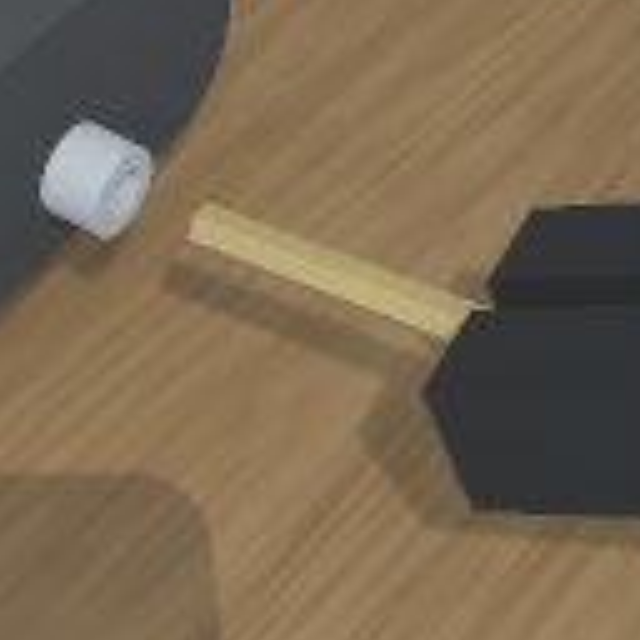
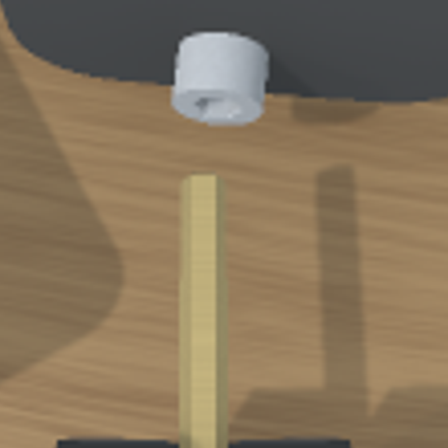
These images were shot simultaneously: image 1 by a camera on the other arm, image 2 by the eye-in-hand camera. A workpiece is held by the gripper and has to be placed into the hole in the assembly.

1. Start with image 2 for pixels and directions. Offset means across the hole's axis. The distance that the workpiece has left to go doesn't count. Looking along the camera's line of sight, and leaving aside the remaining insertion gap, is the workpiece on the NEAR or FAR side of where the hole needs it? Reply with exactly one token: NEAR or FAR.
NEAR
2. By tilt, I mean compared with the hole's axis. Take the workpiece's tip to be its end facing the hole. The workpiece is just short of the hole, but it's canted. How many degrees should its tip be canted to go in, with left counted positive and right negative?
-7°
